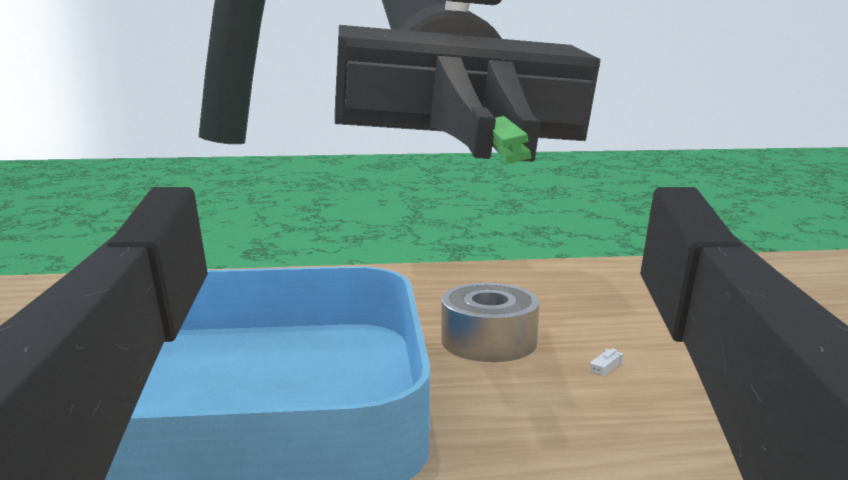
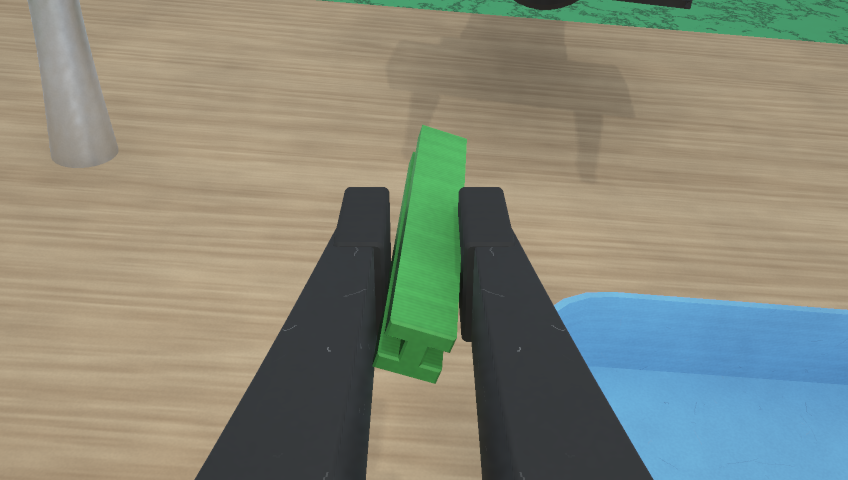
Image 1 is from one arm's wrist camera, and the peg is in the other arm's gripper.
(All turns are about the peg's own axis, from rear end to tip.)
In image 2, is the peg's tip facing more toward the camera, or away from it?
Away
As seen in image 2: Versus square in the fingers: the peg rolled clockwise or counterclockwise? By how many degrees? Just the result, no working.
Clockwise, 17°
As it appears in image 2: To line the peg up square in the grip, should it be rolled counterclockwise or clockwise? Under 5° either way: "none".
Counterclockwise
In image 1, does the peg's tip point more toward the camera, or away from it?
Toward
